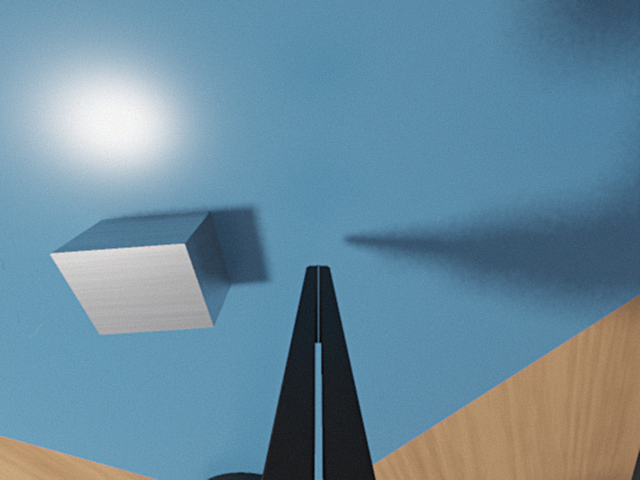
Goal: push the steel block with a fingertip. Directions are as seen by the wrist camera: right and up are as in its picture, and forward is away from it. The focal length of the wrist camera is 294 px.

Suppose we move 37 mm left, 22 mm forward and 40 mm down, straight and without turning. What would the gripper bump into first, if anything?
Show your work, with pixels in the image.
Path of the gripper's tip: (318, 268) to (246, 342)
Height above the table: 23 mm to 23 mm
Nothing is in the way.
Answer: Nothing

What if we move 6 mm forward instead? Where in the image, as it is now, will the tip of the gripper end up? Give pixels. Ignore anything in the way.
(318, 267)

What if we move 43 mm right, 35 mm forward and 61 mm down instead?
(395, 371)

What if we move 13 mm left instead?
(288, 268)
